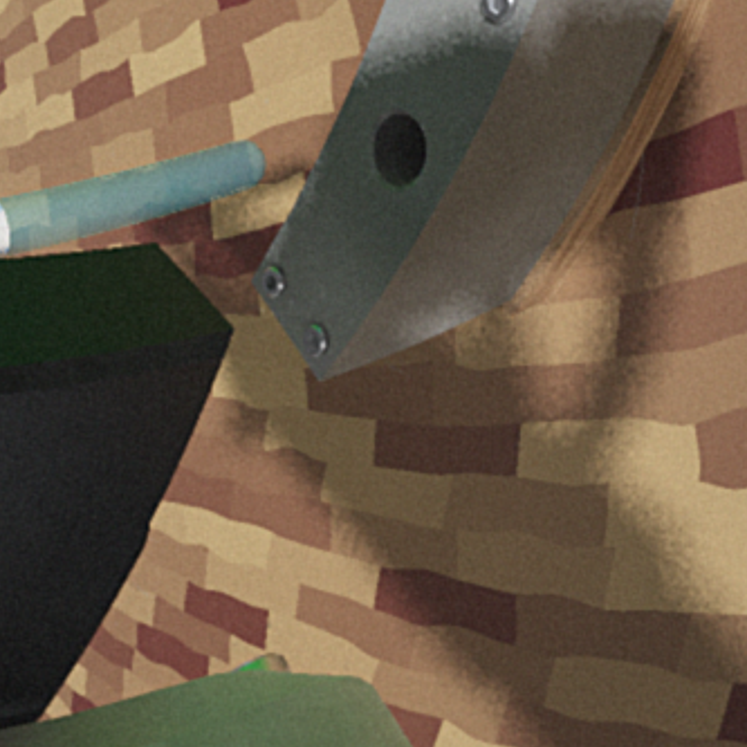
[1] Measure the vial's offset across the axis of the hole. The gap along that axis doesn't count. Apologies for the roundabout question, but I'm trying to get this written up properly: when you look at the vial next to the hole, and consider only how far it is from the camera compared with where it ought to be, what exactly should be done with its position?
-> Move it closer to the camera
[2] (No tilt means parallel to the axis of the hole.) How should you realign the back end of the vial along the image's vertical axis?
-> Tilt it up
